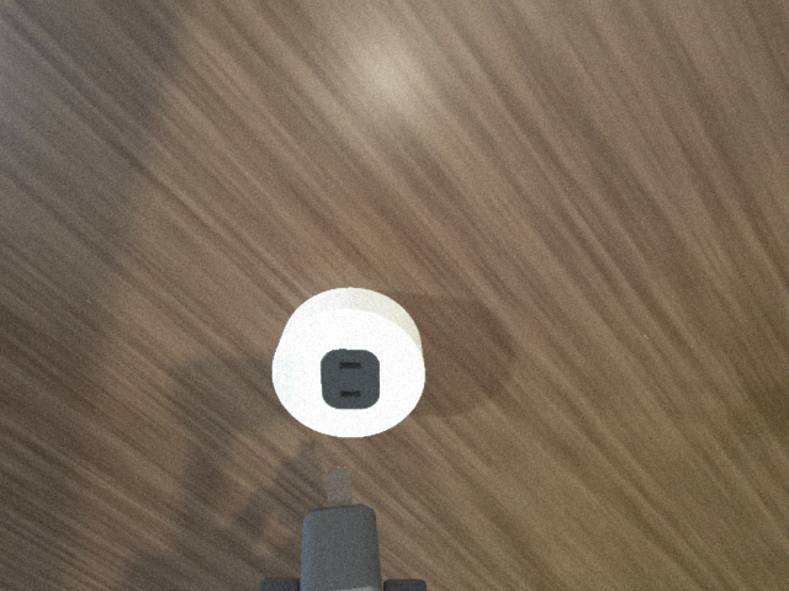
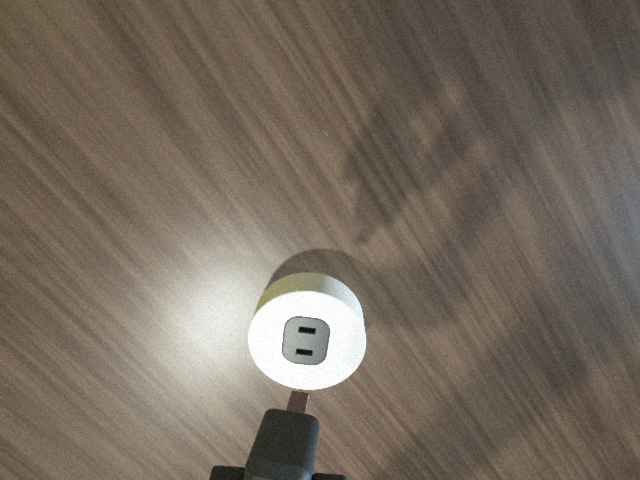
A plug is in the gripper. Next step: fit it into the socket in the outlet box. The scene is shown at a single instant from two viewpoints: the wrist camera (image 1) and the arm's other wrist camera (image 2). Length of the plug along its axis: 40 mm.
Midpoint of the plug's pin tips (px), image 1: (340, 483)
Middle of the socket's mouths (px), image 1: (350, 380)
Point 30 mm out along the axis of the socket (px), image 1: (344, 435)
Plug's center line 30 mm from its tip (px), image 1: (342, 588)
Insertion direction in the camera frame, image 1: [-0.02, -0.41, 0.91]
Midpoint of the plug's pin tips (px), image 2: (298, 407)
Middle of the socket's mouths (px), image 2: (305, 341)
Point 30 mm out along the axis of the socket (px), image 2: (300, 386)
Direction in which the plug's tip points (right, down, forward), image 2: [0.12, -0.27, 0.96]
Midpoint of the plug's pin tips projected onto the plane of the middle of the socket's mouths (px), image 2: (306, 333)
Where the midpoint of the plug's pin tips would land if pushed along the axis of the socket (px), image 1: (350, 390)
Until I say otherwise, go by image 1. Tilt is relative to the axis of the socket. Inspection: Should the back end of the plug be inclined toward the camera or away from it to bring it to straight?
The back end should be inclined 5° toward the camera.
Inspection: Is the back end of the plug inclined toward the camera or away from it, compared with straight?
The back end is inclined 5° away from the camera.
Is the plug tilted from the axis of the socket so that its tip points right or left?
Left
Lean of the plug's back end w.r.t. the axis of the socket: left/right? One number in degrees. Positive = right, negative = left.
6
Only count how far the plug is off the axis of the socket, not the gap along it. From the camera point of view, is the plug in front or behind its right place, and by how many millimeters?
Behind, 4.4 mm
